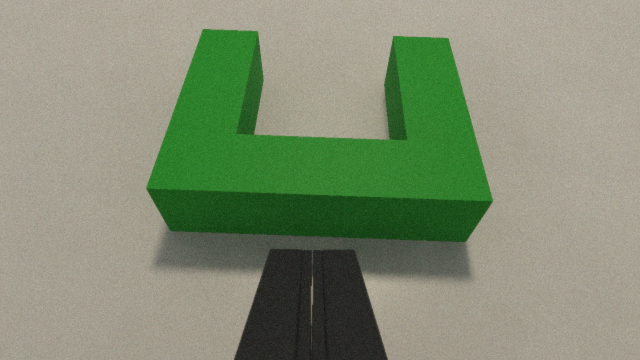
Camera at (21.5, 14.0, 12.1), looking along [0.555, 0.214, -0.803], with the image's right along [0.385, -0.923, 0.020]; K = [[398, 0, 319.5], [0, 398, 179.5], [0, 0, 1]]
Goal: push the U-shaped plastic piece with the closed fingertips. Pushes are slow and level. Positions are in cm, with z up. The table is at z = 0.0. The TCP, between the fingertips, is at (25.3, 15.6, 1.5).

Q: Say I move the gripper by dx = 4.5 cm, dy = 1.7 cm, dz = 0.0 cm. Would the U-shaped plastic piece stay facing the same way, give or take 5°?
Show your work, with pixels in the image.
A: The push goes from (312, 287) to (319, 155).
In the image, it goes mostly up.
The center of mass is at (321, 140).
The push's line passes through the center of mass.
Pushing up, through the center of mass, slides it with almost no turn.
Answer: Yes.
